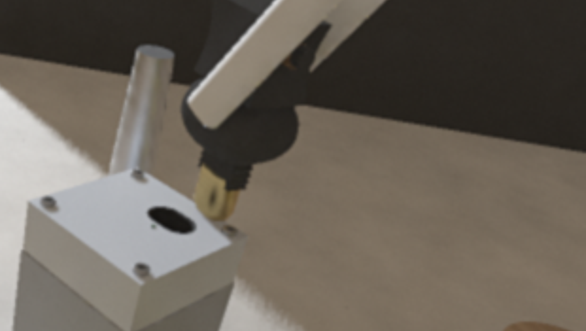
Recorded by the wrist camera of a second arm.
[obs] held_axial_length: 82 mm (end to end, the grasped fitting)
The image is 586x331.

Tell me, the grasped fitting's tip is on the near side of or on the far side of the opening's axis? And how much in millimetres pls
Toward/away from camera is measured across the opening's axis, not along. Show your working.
Leading end at (211, 211), opening at (171, 219)
Gap along the axis ≈ 0.2 mm
Pushed straight in, it lands at (211, 211)
Its miss has a component of 17.5 px to the far side
Scale that way ≈ 1.22 px/mm
Offset = 17.5 / 1.22 = 14.3 mm
Answer: far side, 14.3 mm

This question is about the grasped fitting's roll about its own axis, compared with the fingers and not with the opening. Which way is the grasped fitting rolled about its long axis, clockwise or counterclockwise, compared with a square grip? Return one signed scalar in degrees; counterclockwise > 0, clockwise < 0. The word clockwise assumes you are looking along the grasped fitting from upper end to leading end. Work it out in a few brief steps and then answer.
Across its leading end, its midline runs from (200, 212) to (222, 209)
Square in the fingers, that would run from (204, 215) to (218, 207)
So it's rolled about 22° clockwise
Answer: -22

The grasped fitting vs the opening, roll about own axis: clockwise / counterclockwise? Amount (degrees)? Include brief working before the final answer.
Across its leading end, its midline runs from (200, 212) to (222, 209)
Matched to the opening, that would run from (203, 214) to (219, 208)
So it's rolled about 16° clockwise
Answer: clockwise, 16 degrees

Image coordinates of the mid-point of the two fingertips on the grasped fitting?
(235, 100)
